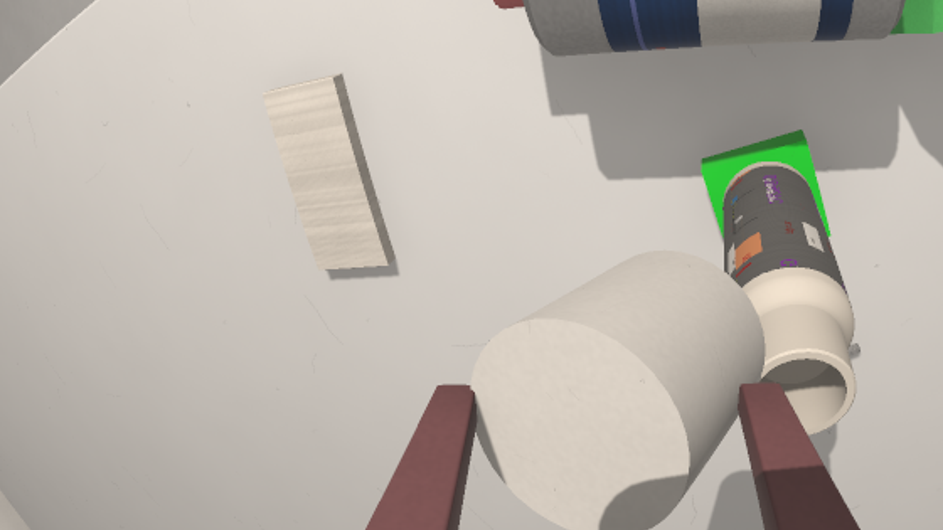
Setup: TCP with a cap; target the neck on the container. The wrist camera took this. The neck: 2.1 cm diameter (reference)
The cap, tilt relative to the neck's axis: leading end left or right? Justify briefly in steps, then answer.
Leading end at (673, 341)
20 mm back along its center line: (603, 406)
If it were straight, that would be at (661, 442)
The difference has a component of 54.6 px left
At about 9.1 px/mm, that's 54.6 / 9.1 = 6.0 mm
Its rear end leans asin(6.0 / 20) = 17° that way, so its leading end points right
Answer: right
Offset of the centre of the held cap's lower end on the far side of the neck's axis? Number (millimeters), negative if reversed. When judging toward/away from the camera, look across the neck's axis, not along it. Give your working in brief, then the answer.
Leading end at (673, 341), neck at (800, 396)
Gap along the axis ≈ 22.4 mm
Pushed straight on, it lands at (681, 263)
Its miss has a component of 141.3 px closer to the camera
Scale that way ≈ 4.78 px/mm
Offset = 141.3 / 4.78 = 29.6 mm
Answer: -29.6
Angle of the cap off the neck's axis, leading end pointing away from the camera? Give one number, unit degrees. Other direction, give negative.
13
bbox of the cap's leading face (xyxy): [590, 249, 765, 424]
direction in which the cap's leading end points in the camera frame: [0.48, -0.12, 0.87]
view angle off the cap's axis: 31°
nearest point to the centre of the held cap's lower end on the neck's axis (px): (812, 484)
